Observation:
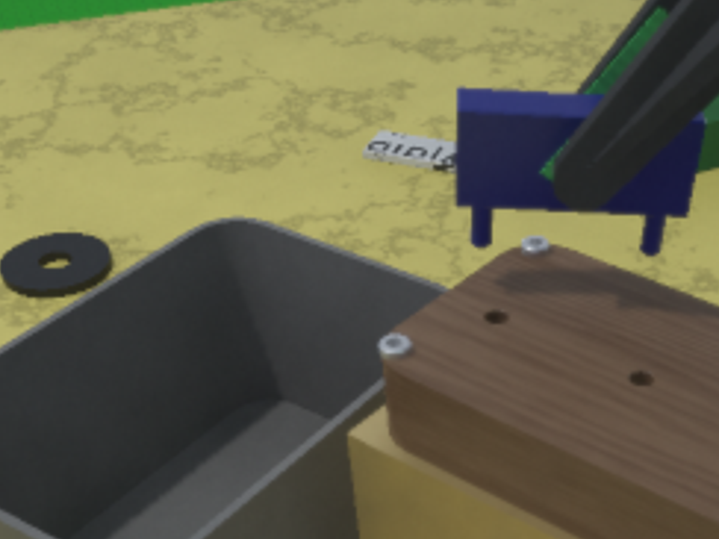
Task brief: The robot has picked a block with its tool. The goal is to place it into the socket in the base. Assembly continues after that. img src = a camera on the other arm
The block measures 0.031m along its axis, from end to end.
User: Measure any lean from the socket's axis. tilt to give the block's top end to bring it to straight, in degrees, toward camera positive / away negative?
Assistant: -3°

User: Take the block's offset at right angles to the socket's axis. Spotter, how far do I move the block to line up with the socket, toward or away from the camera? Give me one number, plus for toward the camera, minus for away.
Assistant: +24.0 mm

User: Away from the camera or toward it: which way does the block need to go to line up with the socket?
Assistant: toward

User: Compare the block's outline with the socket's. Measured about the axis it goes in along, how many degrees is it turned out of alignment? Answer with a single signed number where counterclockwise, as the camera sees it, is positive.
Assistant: +37 degrees

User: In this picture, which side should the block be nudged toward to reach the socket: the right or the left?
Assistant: It should be nudged toward the right.

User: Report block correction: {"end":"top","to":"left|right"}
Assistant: {"end":"top","to":"left"}

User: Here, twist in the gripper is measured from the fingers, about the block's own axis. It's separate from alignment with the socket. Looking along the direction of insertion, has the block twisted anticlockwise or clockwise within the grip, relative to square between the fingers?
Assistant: anticlockwise
